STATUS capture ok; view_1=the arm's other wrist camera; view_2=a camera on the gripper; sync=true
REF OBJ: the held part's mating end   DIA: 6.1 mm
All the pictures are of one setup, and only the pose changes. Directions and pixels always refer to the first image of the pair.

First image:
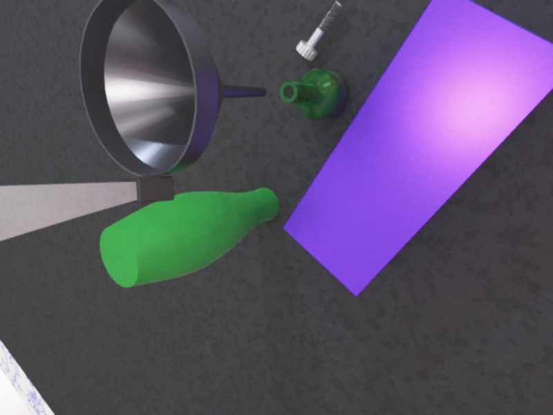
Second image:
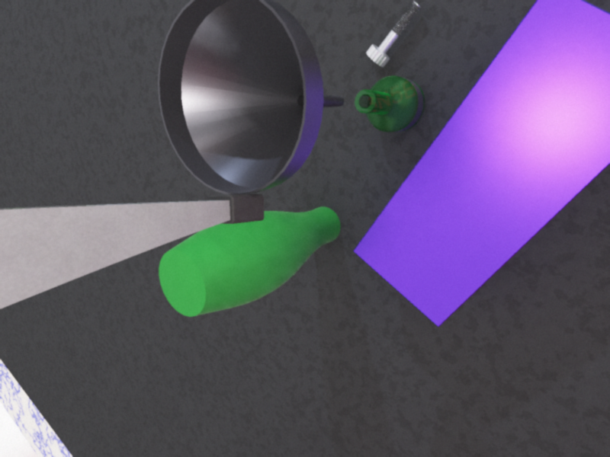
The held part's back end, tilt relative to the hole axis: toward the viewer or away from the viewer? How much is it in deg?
Toward, 2 deg
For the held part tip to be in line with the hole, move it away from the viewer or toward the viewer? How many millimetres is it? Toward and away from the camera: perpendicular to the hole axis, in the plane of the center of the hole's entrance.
Toward, 4.4 mm

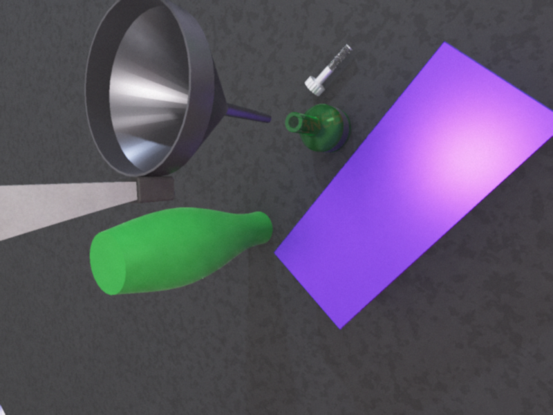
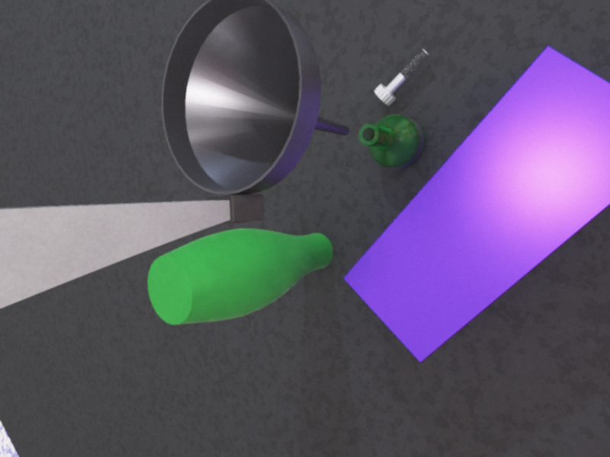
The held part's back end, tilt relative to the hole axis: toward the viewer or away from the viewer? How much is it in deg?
Away, 1 deg
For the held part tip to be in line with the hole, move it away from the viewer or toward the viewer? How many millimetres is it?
Toward, 0.8 mm
